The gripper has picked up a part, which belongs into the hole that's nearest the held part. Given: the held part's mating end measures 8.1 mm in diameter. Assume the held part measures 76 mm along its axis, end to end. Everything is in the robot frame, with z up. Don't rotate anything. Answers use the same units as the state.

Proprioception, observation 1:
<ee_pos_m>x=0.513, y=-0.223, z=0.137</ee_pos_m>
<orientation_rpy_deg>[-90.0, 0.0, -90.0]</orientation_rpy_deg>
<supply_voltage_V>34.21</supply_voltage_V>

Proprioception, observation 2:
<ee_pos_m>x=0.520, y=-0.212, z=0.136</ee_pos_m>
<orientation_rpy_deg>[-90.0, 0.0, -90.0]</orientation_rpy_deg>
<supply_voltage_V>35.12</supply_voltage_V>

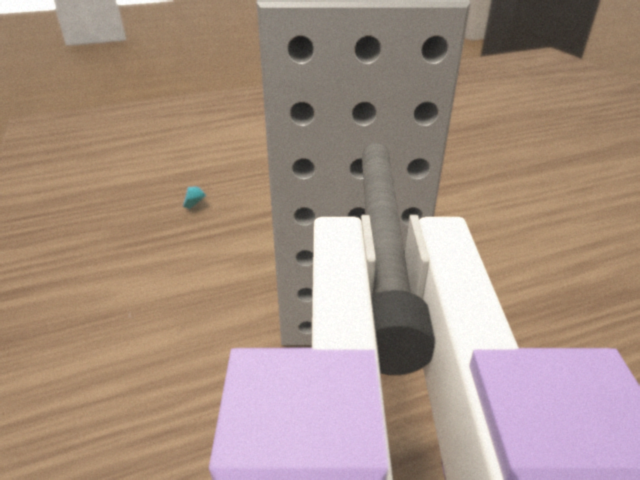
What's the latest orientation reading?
[-90.0, 0.0, -90.0]
